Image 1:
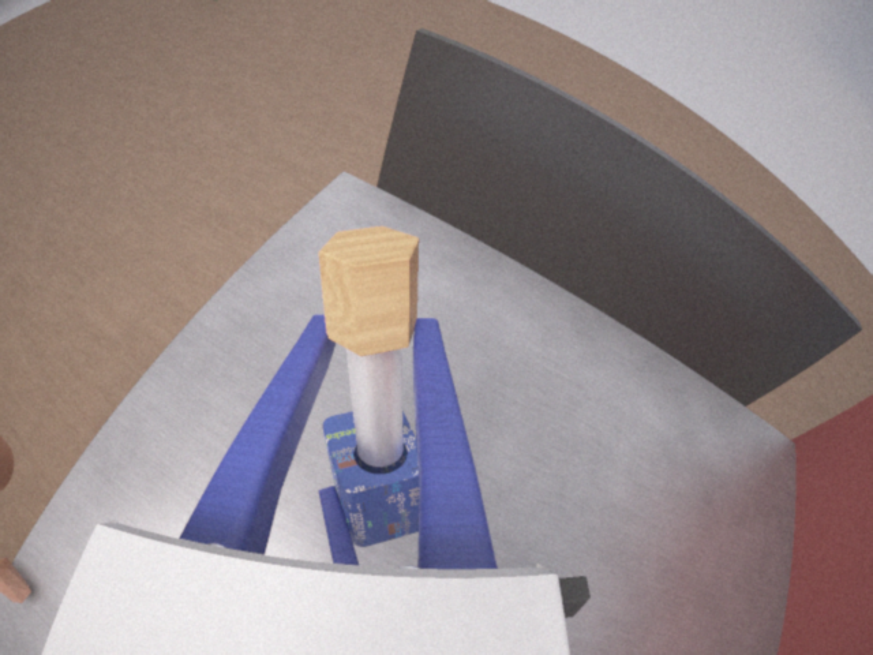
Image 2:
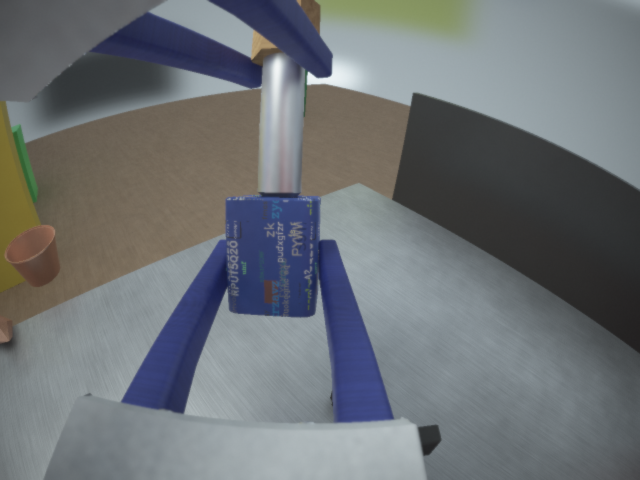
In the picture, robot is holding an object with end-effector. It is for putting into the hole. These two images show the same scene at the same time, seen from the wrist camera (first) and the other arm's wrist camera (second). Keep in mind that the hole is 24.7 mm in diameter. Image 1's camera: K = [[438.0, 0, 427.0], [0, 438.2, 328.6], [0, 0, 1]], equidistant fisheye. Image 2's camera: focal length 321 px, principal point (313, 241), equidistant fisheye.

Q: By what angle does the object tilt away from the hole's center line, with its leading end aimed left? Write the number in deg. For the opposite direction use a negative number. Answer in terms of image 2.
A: 0
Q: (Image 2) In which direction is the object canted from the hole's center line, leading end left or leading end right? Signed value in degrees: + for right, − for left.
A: 0
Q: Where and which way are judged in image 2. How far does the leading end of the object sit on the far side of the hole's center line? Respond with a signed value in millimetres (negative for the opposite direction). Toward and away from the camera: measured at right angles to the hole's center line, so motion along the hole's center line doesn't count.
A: 0.5
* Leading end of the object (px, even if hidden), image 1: (380, 451)
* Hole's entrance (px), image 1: (380, 452)
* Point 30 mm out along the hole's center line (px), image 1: (376, 405)
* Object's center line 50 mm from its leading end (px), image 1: (375, 366)
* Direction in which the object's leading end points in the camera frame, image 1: [-0.03, 0.83, 0.56]
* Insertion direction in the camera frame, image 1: [-0.02, 0.83, 0.56]
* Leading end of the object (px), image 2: (279, 196)
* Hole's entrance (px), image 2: (278, 196)
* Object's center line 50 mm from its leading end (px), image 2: (282, 92)
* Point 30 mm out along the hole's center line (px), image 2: (280, 133)
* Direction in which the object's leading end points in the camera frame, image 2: [-0.03, 0.99, 0.17]
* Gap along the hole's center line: 0.2 mm
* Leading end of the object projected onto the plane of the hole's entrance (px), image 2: (279, 196)
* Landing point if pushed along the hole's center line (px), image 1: (380, 452)
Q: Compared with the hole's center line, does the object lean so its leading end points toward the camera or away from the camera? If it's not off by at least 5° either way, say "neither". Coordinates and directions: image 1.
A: neither
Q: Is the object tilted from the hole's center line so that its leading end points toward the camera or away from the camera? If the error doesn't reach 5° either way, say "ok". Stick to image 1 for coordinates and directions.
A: ok
